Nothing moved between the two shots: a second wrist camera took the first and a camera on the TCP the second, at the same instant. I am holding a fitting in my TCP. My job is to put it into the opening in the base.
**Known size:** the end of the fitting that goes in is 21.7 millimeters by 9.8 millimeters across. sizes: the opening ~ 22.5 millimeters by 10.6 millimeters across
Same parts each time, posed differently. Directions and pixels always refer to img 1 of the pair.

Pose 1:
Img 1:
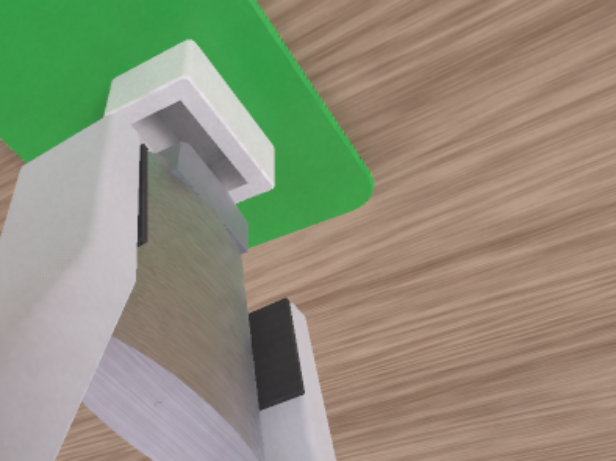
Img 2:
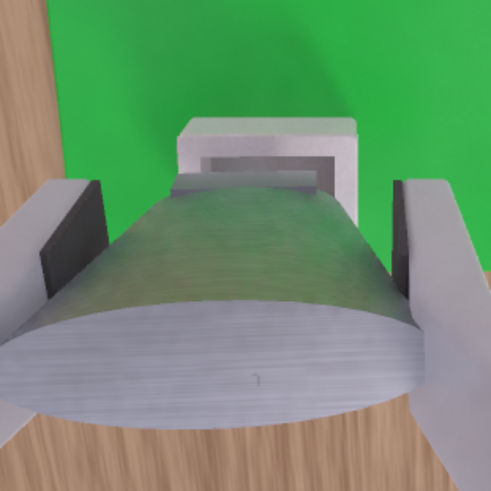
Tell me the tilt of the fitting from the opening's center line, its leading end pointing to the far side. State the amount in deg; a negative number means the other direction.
2.9

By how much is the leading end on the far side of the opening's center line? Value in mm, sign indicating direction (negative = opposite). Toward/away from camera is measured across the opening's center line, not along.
2

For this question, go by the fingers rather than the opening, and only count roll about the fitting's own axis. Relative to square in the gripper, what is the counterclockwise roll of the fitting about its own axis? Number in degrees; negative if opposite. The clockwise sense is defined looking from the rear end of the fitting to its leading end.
-0.1

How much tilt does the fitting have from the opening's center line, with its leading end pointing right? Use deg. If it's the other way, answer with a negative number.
0.8

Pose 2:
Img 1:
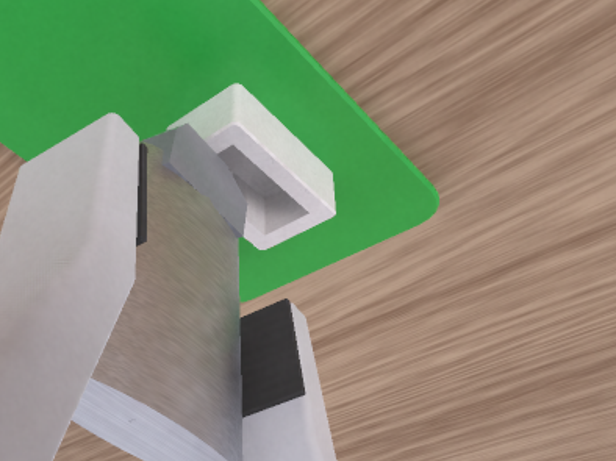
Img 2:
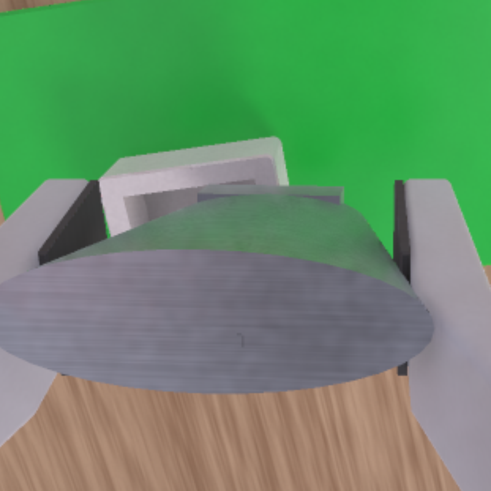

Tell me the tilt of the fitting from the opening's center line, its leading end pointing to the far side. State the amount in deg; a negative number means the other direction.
-7.2

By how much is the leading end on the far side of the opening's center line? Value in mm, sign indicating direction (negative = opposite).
-11

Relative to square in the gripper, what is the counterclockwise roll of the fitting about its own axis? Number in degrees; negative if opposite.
-0.2

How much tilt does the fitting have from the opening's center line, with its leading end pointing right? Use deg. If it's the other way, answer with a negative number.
4.7

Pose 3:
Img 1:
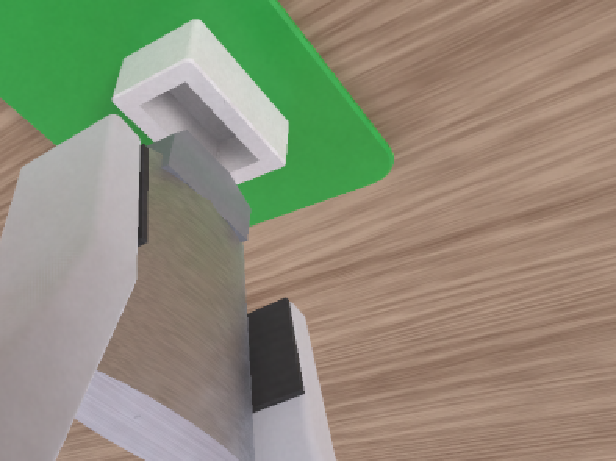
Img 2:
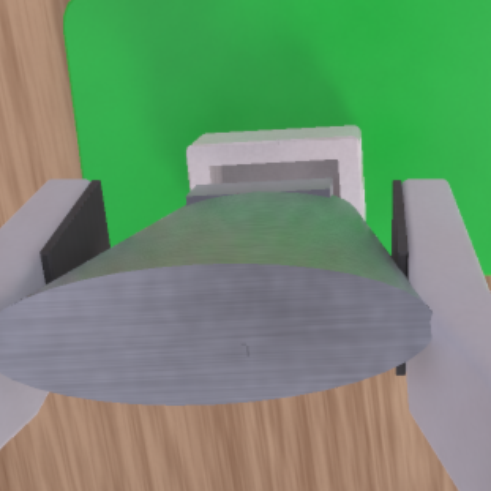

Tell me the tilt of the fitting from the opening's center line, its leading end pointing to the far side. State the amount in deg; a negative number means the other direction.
0.0

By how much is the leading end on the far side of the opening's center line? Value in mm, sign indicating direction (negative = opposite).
0

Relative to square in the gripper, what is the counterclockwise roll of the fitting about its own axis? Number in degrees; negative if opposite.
3.4

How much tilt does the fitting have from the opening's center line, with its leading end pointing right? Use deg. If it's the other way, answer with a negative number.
0.1

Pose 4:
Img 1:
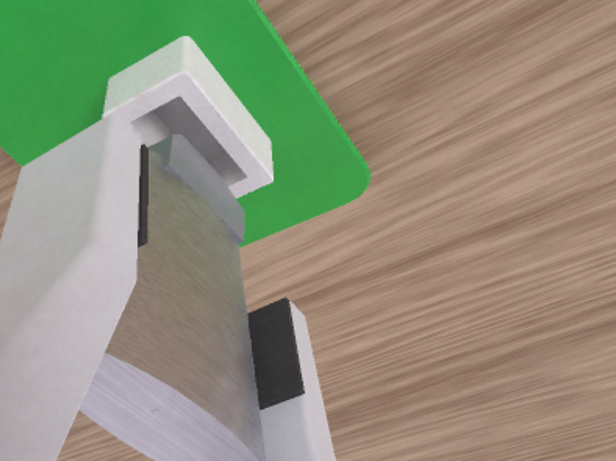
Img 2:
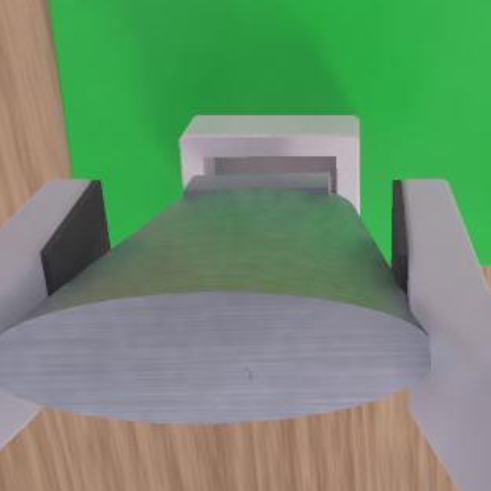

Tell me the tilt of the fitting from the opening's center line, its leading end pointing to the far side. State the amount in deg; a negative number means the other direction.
-2.1

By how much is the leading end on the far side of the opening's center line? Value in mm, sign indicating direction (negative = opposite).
0

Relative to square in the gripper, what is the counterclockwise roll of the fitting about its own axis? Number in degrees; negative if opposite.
1.5

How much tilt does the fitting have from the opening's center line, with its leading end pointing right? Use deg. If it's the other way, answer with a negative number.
2.6

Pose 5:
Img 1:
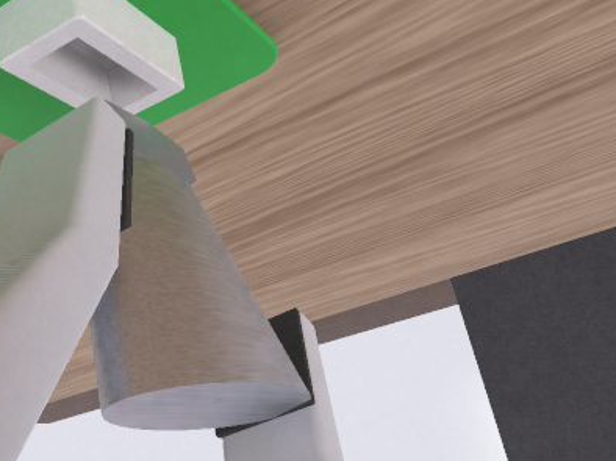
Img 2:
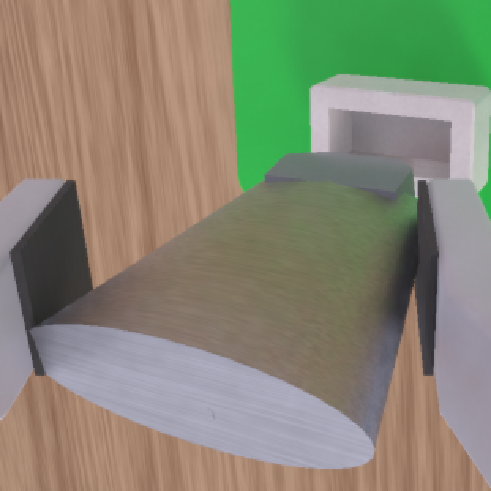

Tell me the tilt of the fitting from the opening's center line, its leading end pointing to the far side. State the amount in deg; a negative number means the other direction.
5.8

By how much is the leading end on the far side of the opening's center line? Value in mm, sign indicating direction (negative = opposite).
-1

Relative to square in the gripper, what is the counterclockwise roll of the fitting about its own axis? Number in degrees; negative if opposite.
7.1

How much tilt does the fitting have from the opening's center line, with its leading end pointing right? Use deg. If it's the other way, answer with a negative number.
-10.4
